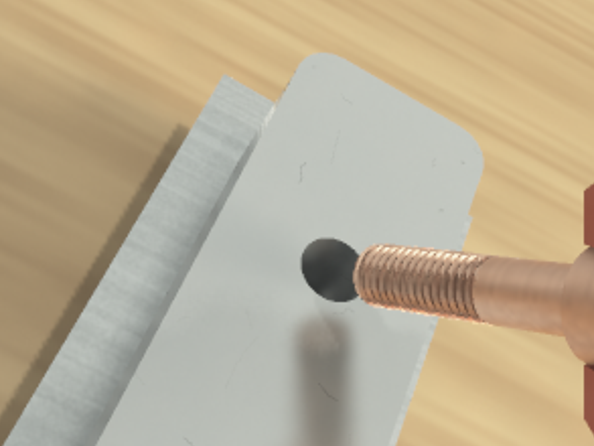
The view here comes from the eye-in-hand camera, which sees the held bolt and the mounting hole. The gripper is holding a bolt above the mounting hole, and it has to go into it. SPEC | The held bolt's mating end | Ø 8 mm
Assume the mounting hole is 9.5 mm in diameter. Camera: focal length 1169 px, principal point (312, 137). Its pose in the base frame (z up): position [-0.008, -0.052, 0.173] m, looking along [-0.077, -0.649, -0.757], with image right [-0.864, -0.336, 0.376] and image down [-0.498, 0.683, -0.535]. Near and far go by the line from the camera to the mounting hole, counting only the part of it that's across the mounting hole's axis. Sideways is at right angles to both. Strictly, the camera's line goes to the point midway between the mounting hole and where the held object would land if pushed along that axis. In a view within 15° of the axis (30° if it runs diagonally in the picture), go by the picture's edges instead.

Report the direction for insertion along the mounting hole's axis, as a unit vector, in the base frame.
[0.00, 0.00, -1.00]

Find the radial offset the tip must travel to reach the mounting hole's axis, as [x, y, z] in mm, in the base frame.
[3.5, -3.7, 0.0]

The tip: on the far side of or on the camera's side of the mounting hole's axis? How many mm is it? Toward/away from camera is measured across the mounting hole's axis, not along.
camera's side, 2.6 mm

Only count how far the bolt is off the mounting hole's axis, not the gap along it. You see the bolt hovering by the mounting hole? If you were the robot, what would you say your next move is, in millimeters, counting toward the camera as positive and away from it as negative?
-2.6 mm

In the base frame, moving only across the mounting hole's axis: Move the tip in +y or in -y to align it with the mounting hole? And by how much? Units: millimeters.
-y, 3.7 mm

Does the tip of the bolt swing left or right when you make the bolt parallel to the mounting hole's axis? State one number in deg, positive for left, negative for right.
-33

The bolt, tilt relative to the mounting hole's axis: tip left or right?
left

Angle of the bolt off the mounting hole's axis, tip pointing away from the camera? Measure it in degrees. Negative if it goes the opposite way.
10

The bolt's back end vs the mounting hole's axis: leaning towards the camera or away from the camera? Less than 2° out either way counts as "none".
towards
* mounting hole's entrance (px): (334, 269)
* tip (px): (375, 274)
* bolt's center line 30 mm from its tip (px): (568, 300)
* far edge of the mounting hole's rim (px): (353, 248)
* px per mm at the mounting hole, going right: 7.6
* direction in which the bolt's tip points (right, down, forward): [-0.64, 0.00, 0.77]
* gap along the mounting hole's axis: 8.6 mm
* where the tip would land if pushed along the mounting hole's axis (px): (348, 303)
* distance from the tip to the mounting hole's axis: 5.1 mm
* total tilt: 35°
